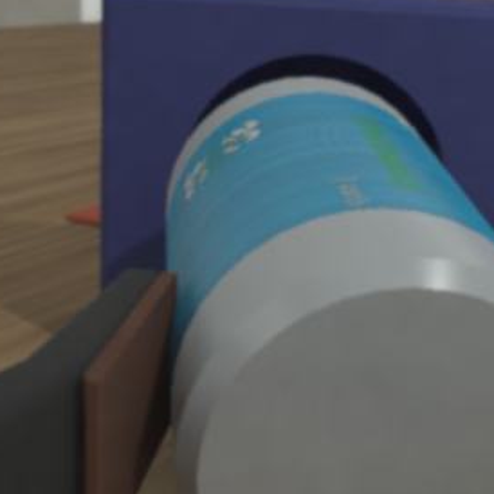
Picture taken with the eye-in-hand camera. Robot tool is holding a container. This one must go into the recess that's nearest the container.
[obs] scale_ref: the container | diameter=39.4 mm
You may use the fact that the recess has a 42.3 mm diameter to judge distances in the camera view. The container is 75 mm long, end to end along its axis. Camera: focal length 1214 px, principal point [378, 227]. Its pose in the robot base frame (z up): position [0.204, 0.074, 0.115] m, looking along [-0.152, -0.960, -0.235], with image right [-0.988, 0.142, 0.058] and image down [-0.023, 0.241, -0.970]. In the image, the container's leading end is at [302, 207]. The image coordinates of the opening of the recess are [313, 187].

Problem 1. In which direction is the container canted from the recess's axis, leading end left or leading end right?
left

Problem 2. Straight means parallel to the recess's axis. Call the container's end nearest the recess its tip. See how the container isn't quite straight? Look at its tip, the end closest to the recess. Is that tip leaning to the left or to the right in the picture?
Left

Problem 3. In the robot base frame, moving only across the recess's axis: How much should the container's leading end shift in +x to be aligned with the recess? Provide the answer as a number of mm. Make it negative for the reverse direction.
-1.2

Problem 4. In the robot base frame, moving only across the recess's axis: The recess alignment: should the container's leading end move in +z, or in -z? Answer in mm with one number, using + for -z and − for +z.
0.2

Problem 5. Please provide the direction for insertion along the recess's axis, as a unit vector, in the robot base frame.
[-0.12, -0.99, 0.00]

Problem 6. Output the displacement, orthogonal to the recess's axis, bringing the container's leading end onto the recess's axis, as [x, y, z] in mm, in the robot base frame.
[-1.2, 0.1, -0.2]

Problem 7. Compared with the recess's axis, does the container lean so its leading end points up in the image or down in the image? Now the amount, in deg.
up, 5.6°

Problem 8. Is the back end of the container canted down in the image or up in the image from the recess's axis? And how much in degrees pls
down, 5.6°
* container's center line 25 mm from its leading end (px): [324, 268]
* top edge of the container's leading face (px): [302, 88]
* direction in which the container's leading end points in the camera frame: [-0.17, -0.33, 0.93]
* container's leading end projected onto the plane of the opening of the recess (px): [306, 186]
